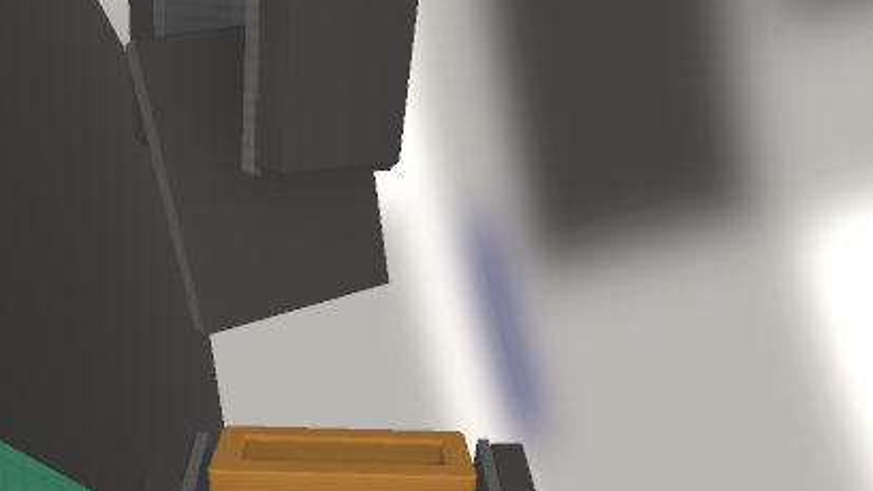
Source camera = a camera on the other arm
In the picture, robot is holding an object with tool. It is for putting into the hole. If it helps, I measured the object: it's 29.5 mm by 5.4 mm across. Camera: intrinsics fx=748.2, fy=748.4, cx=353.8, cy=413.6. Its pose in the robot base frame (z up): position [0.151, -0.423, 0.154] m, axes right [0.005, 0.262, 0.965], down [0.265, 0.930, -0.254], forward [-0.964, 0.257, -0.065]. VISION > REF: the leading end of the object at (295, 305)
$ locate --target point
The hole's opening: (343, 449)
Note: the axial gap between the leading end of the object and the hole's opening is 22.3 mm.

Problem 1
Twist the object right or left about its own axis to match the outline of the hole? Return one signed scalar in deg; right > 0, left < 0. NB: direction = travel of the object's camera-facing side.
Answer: -28
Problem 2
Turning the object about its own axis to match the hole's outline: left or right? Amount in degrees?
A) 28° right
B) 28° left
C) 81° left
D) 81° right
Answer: B
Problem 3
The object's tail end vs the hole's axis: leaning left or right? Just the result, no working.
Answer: Left
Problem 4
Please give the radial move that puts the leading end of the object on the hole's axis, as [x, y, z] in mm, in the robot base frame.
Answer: [2.9, 2.7, 7.2]
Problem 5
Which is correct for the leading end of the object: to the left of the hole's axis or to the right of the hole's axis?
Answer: Left
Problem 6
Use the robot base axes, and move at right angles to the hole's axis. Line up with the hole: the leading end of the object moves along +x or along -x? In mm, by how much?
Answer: 2.9 mm +x
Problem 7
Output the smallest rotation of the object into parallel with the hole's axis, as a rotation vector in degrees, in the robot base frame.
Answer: [-10, -2, 1]
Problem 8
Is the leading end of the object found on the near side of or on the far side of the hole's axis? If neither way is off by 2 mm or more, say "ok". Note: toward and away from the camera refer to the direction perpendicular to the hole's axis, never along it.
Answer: Far side
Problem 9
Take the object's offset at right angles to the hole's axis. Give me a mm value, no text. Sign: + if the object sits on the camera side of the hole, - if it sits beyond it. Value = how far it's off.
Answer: -3.3
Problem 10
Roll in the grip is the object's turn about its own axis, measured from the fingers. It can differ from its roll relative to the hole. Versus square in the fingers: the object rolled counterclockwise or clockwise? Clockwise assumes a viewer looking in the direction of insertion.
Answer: Clockwise
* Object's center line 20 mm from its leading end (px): (268, 165)
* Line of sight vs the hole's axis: 63°
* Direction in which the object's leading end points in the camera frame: [0.15, 0.90, 0.41]
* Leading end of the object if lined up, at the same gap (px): (346, 312)
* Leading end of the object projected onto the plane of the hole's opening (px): (295, 439)
